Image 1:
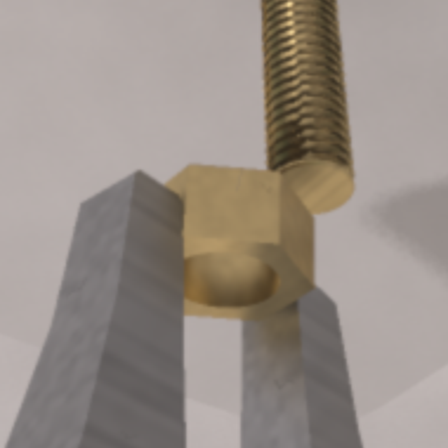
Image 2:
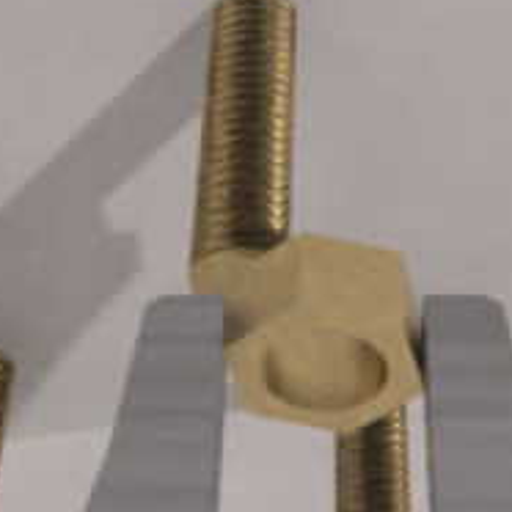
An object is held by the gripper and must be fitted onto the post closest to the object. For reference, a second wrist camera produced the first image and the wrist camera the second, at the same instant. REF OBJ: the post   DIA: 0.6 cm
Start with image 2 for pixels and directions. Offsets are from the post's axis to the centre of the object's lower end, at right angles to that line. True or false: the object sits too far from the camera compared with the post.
False
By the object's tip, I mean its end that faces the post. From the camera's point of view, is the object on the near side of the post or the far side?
The near side.
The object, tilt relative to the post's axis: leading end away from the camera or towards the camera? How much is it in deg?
away, 5°
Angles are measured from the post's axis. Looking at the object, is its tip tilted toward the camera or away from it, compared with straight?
away
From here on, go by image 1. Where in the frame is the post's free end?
[311, 190]
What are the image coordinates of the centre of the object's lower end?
[227, 206]
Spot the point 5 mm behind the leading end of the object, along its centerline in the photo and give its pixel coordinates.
[224, 279]
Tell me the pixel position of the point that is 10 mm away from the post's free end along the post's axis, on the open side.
[320, 328]
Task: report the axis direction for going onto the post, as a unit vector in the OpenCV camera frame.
[0.00, -0.65, 0.76]
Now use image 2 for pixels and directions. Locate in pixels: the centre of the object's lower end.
[326, 294]
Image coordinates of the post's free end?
[238, 284]
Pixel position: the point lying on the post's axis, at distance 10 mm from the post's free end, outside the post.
[228, 444]
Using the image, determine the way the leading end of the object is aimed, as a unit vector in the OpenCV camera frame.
[0.02, -0.59, 0.81]
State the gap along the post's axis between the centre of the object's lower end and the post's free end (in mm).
2.6 mm
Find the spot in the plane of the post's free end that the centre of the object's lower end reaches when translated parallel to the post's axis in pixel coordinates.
[326, 254]
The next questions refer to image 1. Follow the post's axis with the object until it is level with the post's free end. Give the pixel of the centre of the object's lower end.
[227, 172]
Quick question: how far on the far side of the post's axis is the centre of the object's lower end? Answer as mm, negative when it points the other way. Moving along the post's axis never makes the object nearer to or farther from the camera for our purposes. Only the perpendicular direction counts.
-2.2
